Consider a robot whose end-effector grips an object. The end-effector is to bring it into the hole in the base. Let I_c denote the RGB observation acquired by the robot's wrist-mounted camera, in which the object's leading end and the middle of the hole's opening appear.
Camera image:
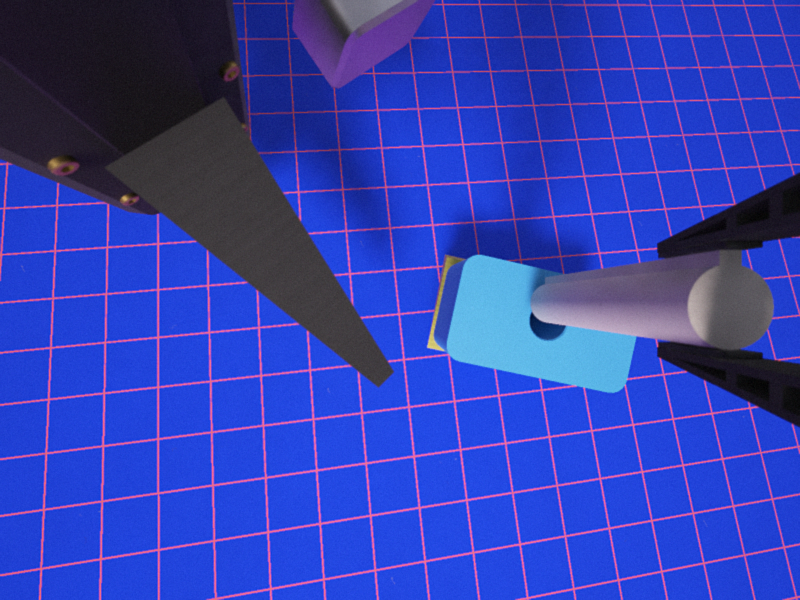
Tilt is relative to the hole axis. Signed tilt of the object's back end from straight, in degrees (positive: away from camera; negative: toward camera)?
-3°

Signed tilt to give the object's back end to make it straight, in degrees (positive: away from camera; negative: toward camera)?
+3°

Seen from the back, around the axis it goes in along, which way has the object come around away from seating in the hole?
Counterclockwise

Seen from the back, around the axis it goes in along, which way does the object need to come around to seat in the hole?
Clockwise

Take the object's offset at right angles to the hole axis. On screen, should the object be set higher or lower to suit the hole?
lower

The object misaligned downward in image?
No

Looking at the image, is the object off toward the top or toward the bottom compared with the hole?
It's off toward the top of the image.

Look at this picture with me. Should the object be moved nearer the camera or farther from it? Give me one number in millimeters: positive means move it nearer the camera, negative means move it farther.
-2.0 mm
